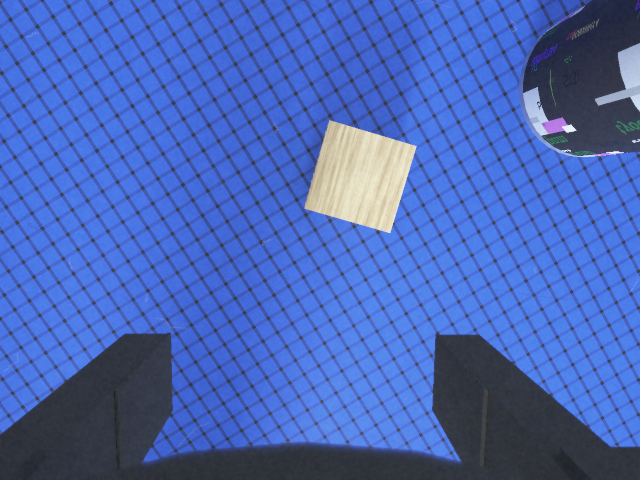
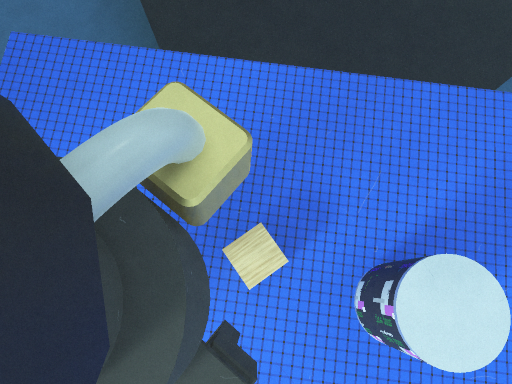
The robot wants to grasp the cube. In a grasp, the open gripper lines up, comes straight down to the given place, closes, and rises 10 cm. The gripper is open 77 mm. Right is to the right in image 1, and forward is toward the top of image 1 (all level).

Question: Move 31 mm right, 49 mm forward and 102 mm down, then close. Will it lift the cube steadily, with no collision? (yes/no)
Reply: yes

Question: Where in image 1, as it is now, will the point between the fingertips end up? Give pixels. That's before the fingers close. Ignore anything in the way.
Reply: [364, 197]

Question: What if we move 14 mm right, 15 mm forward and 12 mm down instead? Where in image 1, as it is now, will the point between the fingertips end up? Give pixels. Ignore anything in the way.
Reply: [346, 310]

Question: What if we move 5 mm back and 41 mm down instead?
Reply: [304, 343]

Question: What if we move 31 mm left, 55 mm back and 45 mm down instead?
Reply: [229, 459]

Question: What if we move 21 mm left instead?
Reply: [232, 372]

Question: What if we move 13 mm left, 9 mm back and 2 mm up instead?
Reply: [260, 404]

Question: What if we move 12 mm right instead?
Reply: [343, 371]

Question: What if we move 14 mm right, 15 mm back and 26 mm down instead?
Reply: [344, 382]

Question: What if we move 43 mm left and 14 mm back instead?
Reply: [158, 417]
